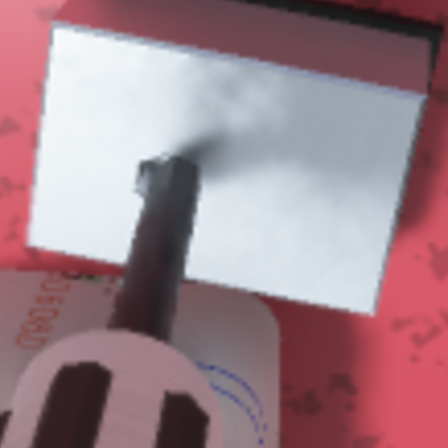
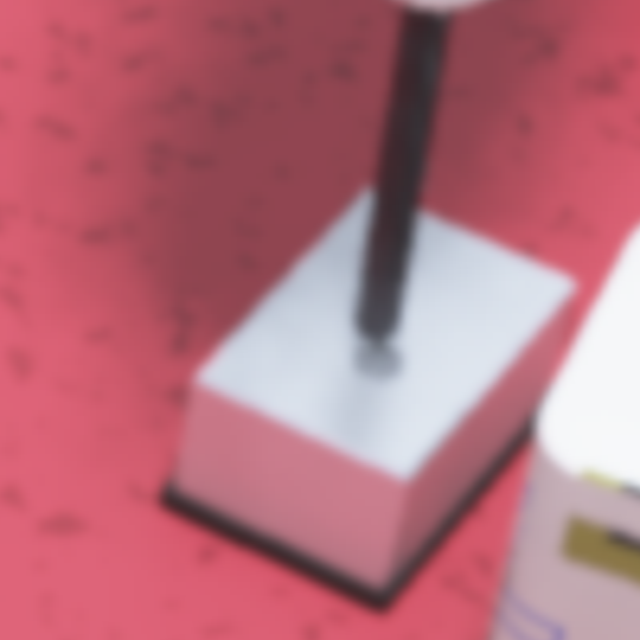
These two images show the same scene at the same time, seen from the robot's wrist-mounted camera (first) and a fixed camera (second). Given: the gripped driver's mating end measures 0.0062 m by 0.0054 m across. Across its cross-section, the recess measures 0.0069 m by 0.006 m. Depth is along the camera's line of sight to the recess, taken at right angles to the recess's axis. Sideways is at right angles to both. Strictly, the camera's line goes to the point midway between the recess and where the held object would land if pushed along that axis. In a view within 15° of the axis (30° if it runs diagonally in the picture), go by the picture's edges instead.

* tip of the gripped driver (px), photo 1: (177, 177)
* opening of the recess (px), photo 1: (162, 182)
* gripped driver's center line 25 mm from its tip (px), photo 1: (154, 270)
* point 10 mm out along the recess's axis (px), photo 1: (147, 219)
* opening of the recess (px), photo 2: (379, 362)
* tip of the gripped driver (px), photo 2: (375, 331)
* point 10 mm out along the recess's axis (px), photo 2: (392, 302)
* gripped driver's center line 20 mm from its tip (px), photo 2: (396, 201)
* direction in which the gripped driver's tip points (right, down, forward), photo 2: [-0.01, 0.73, 0.68]
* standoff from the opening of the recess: 3 mm
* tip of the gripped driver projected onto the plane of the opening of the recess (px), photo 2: (372, 346)
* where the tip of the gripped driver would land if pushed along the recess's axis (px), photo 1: (181, 169)
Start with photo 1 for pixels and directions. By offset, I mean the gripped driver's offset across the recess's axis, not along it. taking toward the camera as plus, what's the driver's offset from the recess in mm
+3 mm
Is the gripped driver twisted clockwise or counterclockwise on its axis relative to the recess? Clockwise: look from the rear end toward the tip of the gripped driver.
counterclockwise
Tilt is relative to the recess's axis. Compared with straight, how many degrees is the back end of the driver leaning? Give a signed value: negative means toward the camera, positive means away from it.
-4°
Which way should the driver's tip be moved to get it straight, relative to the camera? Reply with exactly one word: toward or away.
toward
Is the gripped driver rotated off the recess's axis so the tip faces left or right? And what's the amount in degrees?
3° left
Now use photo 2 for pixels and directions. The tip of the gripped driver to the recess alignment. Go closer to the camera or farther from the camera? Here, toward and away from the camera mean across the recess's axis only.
closer
